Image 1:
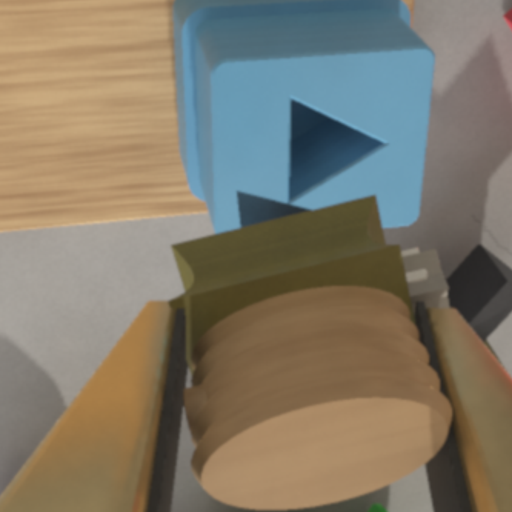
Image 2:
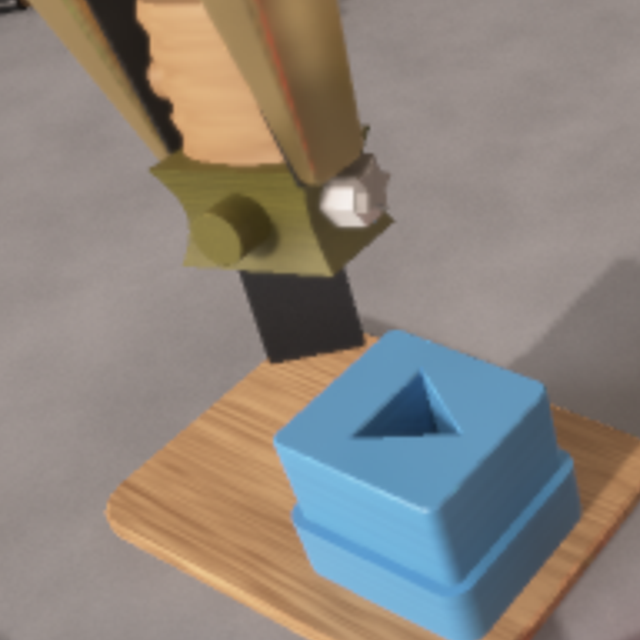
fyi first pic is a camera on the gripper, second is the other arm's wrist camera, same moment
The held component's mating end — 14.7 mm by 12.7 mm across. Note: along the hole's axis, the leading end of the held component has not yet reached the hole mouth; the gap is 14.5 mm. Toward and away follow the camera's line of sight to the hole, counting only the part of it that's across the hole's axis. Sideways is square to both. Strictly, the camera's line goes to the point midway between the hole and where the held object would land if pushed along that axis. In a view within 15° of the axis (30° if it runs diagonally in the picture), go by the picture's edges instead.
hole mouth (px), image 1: x=322, y=149
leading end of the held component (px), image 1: x=277, y=228
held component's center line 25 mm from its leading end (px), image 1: x=294, y=311
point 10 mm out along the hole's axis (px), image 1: x=339, y=179
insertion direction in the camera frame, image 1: [-0.19, -0.52, 0.83]
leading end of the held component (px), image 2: x=320, y=342
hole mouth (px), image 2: x=410, y=412
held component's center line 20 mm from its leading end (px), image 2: x=283, y=223
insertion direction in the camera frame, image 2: [0.09, 0.73, 0.68]
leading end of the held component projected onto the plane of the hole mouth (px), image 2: x=344, y=410
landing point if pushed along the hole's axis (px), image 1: x=258, y=181
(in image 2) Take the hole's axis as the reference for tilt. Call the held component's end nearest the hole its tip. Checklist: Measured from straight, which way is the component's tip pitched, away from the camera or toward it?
The tip is pitched 11° toward the camera.
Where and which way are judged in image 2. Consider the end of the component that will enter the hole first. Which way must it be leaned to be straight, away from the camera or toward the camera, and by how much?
Away from the camera, 11°
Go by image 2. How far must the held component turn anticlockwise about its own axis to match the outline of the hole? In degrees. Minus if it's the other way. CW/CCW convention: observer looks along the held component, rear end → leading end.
-13
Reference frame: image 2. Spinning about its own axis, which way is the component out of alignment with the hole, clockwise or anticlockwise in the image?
It's out anticlockwise.
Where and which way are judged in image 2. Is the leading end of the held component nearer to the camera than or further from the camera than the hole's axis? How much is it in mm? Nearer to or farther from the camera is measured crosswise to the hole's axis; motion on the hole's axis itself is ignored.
5.3 mm further
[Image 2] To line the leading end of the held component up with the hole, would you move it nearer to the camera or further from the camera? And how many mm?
5.3 mm nearer
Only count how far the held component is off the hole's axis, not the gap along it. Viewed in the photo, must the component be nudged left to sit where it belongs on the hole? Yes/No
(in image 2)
No
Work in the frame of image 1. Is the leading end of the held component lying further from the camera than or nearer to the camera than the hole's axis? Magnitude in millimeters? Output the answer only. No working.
0.1 mm further
